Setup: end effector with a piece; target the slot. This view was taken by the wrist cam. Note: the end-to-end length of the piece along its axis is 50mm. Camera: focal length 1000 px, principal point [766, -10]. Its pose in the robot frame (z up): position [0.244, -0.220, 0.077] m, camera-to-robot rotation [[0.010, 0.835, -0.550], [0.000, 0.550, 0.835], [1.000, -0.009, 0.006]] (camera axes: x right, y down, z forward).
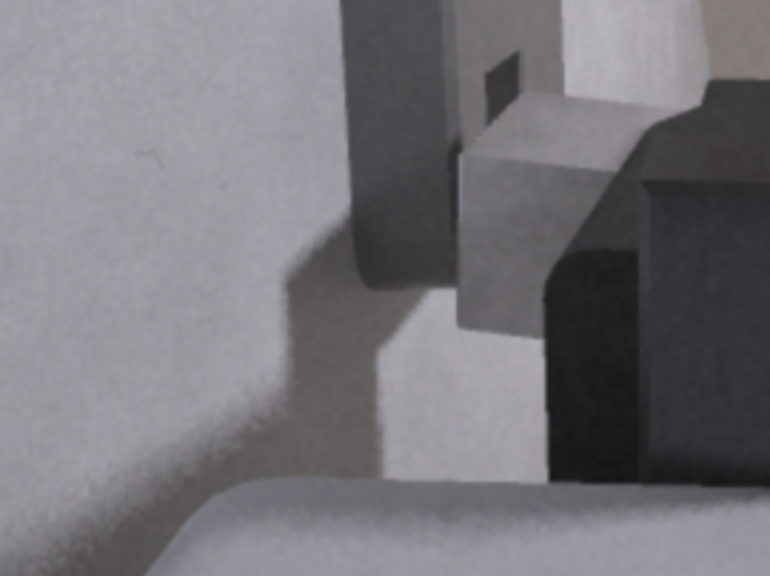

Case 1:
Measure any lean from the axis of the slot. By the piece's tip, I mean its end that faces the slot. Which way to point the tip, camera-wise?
Toward the camera.
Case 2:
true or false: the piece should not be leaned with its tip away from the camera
true
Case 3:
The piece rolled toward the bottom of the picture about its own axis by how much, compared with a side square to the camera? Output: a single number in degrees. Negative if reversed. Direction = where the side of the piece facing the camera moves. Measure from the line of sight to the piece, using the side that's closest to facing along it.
27
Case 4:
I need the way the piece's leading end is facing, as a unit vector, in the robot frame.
[-0.13, -0.01, -0.99]
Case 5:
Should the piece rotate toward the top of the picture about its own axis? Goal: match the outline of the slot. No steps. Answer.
Yes
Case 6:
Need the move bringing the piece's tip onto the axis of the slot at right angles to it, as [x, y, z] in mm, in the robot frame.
[-23.5, 28.2, 0.0]
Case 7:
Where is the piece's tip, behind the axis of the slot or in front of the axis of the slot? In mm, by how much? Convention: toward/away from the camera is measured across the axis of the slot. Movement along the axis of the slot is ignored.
In front, 35.3 mm
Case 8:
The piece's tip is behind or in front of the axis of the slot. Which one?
In front
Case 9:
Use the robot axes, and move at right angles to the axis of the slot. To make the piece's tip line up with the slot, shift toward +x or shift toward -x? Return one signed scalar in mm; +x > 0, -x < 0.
-23.5
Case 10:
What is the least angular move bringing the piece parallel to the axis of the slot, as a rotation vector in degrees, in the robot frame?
[0, -8, 0]
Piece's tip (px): [490, 201]
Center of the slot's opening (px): [508, 133]
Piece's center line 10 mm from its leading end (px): [562, 210]
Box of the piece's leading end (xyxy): [456, 95, 519, 321]
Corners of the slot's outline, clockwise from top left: [486, 77], [522, 50], [527, 181], [492, 227]
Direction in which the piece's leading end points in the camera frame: [-0.99, -0.11, 0.06]
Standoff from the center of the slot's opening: 6.7 mm
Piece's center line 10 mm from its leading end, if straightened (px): [563, 201]
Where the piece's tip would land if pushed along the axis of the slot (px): [441, 202]
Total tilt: 8°
